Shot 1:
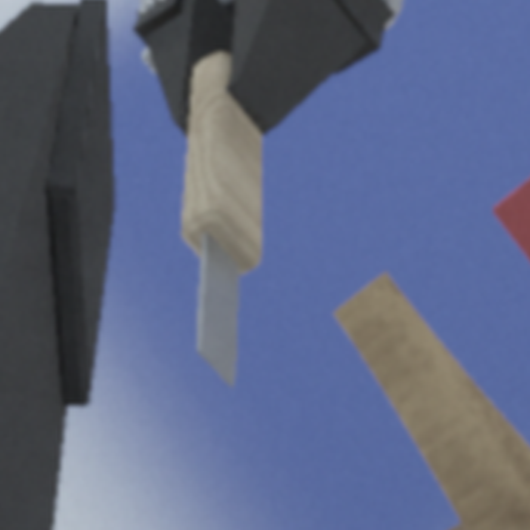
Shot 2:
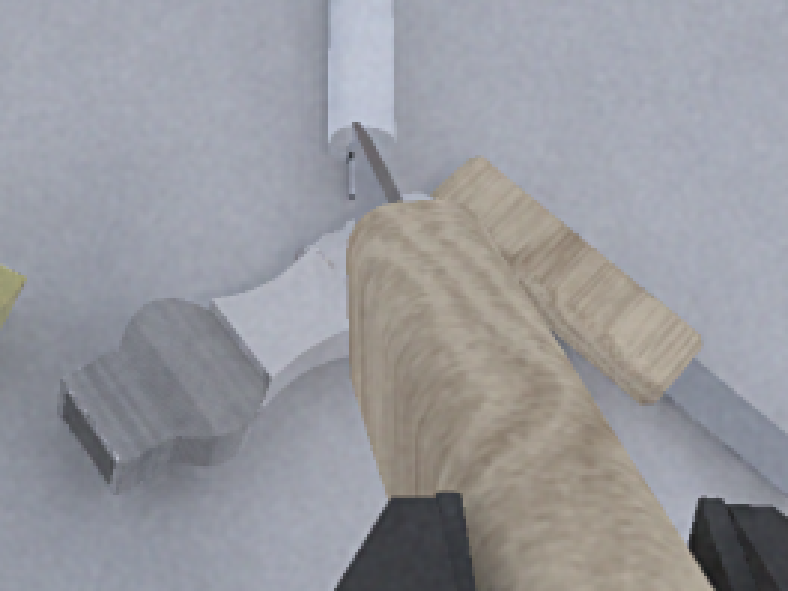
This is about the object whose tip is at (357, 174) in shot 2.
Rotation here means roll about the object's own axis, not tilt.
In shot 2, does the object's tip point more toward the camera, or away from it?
Away

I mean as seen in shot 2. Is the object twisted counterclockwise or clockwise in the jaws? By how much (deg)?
5° counterclockwise

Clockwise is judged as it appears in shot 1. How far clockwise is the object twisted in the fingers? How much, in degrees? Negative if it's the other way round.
5
